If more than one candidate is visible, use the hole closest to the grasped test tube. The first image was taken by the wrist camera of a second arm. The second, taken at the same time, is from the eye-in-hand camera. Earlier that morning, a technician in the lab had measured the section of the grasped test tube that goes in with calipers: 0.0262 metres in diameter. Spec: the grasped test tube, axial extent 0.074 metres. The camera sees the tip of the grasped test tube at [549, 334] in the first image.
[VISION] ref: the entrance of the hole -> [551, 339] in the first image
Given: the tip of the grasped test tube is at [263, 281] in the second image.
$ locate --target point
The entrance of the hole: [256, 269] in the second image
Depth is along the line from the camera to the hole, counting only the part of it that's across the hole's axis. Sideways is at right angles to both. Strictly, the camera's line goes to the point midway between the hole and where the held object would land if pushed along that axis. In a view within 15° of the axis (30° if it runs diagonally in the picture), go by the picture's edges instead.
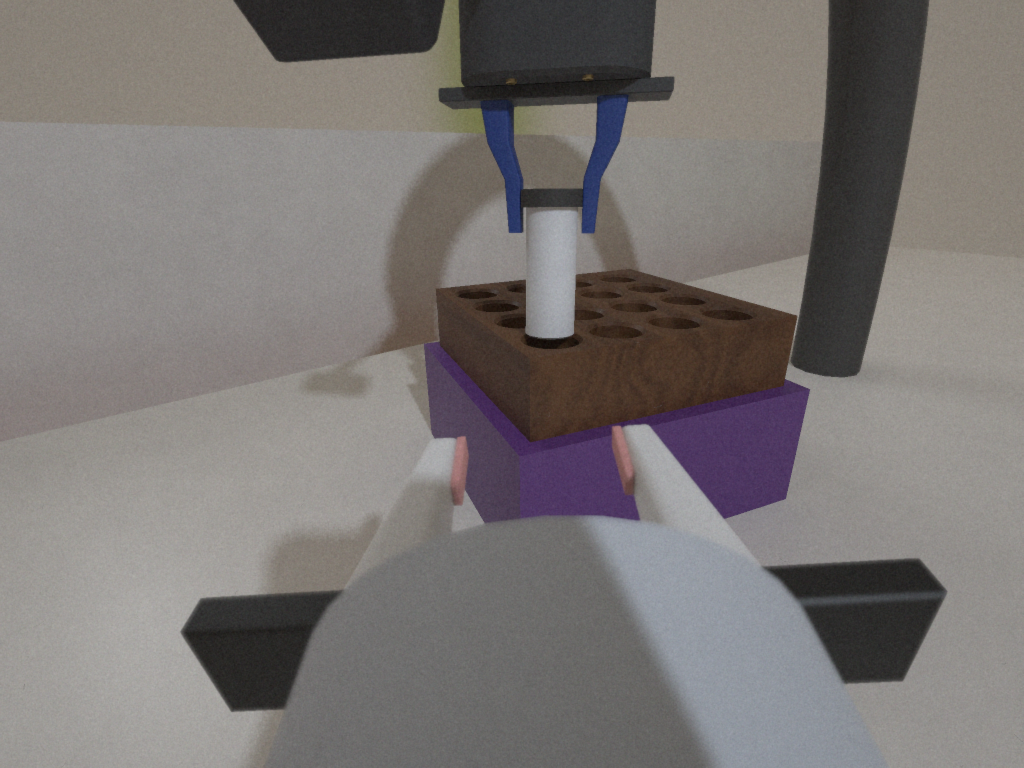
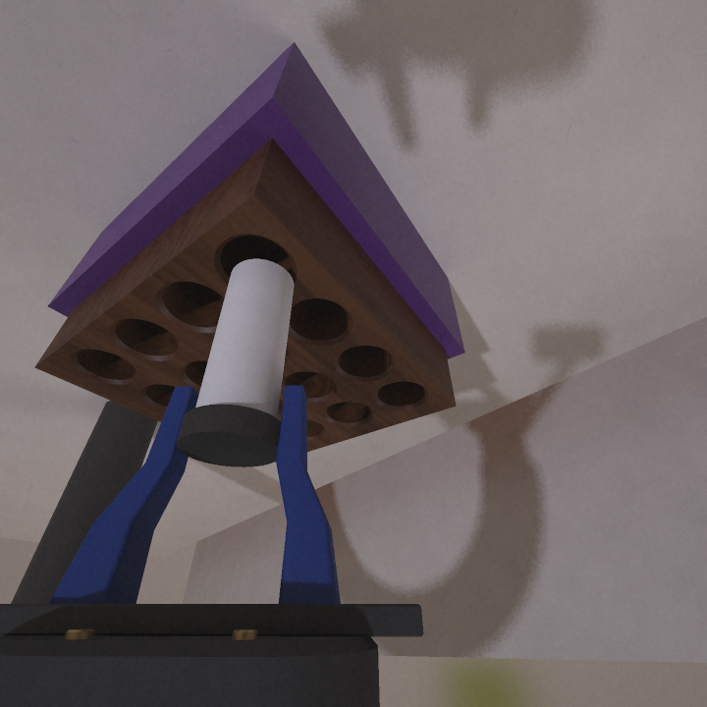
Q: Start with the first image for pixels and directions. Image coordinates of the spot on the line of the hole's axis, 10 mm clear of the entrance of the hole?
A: [551, 321]
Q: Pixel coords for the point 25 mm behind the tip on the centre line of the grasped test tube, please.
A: [550, 288]
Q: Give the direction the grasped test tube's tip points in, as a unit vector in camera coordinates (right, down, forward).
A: [0.01, 0.95, 0.32]
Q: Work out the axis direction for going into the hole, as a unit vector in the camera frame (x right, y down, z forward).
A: [0.02, 0.92, 0.39]
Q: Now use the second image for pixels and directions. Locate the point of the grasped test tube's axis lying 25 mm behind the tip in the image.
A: [254, 327]
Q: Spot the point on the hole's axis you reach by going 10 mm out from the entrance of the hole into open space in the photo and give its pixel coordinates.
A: [252, 285]
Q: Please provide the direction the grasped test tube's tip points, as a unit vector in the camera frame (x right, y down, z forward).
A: [0.00, -0.82, 0.57]
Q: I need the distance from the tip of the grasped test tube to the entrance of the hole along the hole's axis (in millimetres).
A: 1.0
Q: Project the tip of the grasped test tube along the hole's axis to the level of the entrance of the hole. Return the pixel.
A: [263, 279]
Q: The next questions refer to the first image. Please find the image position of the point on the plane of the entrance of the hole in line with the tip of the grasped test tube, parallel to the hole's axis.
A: [549, 335]
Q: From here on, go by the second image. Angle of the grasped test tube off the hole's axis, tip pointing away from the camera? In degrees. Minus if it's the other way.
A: -4
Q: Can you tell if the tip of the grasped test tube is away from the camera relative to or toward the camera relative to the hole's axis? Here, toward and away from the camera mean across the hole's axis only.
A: Away
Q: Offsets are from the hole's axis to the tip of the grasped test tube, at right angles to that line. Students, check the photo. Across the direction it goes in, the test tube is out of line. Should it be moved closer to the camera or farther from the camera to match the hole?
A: Closer
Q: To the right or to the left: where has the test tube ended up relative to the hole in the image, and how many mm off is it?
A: To the right, 3.8 mm
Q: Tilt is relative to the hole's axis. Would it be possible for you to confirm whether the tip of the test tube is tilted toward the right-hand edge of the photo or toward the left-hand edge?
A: It is tilted toward the left-hand edge.
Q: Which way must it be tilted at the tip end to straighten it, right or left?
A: right
